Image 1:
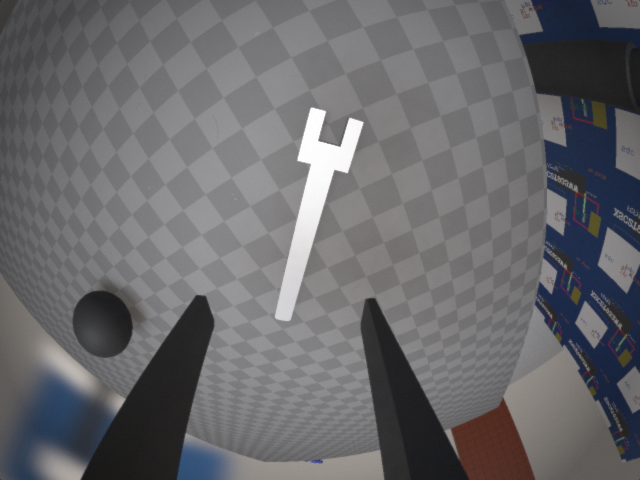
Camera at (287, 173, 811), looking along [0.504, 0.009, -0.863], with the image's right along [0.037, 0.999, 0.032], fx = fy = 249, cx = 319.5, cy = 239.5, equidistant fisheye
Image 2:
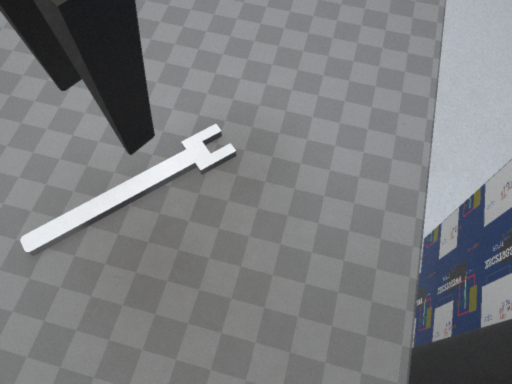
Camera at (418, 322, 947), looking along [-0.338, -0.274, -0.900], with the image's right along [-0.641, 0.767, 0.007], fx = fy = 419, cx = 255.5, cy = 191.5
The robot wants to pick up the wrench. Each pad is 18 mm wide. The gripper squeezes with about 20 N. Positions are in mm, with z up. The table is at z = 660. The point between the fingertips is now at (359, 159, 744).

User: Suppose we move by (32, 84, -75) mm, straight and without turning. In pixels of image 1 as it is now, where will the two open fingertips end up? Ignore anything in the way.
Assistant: (373, 259) and (447, 258)

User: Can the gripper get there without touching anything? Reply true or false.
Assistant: true

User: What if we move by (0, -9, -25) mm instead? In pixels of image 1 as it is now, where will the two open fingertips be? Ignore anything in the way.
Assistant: (209, 271) and (334, 274)

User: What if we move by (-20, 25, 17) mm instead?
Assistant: (250, 302) and (450, 297)
